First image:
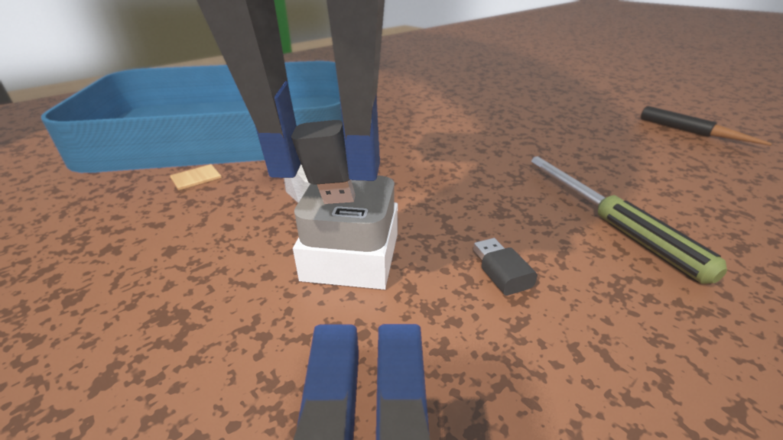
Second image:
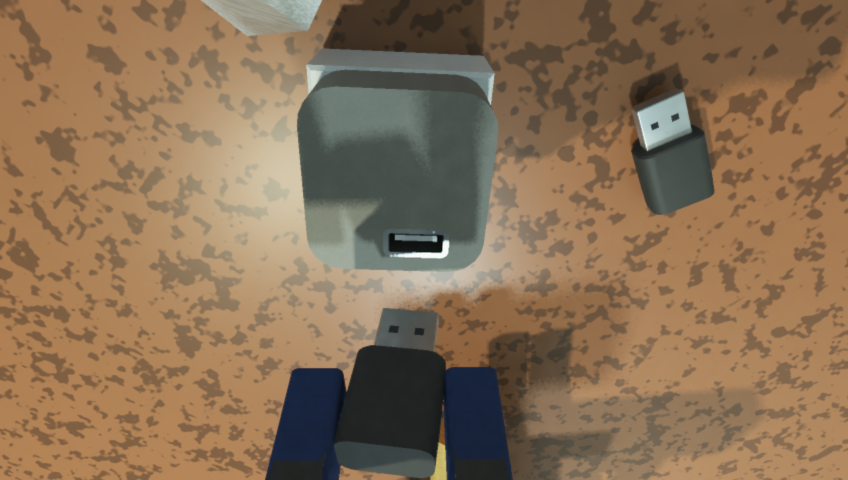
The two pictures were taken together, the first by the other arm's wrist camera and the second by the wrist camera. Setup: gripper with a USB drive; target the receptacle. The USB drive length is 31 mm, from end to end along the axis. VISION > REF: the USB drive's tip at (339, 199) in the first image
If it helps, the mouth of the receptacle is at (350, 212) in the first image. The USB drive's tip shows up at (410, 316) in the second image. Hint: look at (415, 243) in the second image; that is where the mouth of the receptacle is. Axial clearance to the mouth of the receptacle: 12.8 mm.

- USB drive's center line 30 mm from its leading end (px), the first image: (317, 133)
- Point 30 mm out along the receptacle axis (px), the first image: (344, 147)
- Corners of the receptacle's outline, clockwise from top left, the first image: (337, 208), (365, 210), (363, 216), (334, 214)
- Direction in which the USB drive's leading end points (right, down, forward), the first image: [0.16, 0.71, 0.68]
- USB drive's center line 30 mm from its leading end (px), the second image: (385, 451)
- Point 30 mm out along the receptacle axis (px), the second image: (416, 333)
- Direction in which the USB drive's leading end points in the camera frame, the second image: [0.12, -0.65, 0.75]
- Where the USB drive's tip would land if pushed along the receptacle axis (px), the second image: (411, 281)
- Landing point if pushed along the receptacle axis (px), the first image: (342, 226)

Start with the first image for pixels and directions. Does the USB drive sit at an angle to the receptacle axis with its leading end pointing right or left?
Right

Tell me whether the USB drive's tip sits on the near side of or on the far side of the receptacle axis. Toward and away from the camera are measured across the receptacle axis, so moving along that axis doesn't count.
Near side

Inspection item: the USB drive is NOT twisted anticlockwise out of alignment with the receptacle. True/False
False

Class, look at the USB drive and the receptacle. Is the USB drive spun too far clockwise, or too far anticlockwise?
anticlockwise

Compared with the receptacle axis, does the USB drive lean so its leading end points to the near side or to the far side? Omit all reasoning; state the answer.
Far side
